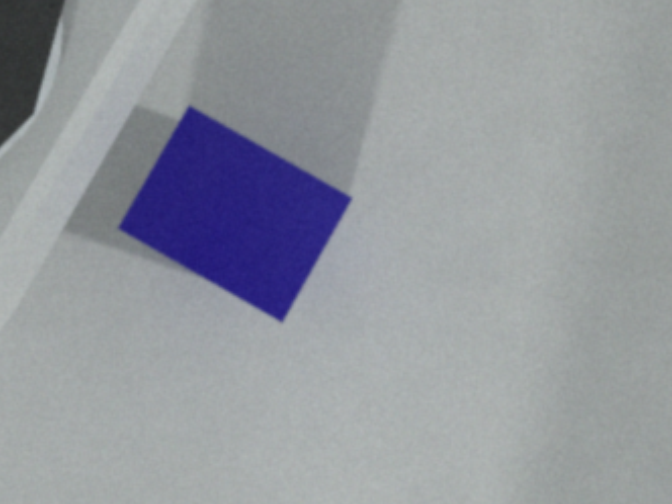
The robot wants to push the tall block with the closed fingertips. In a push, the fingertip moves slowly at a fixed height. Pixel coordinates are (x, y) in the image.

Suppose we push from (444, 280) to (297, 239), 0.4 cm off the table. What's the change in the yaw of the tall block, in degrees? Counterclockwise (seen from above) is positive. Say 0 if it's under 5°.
0
